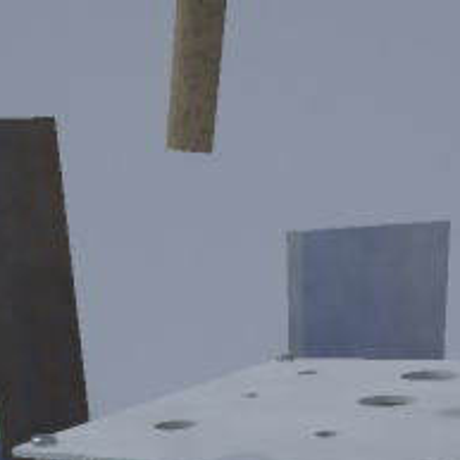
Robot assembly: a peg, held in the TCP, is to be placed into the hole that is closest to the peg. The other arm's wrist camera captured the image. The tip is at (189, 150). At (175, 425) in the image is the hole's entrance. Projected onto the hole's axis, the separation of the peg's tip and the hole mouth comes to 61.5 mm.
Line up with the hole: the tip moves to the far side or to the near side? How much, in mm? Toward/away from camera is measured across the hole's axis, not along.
Hard to tell from this view: somewhere between 4 mm to the near side and 8 mm to the far side. I'd look again from closer, or from another side.
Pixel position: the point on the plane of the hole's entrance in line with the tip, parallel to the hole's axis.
(205, 423)
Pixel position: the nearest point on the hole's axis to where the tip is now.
(155, 153)
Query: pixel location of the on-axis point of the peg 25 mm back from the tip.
(200, 16)
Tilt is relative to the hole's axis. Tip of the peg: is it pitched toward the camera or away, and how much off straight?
Away, 8°
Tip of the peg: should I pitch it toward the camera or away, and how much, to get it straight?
Toward, 8°
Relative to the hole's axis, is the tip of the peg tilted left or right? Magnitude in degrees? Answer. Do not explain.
left, 9°
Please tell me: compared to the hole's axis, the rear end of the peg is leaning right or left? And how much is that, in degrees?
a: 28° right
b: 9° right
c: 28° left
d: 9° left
b
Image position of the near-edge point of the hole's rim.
(175, 429)
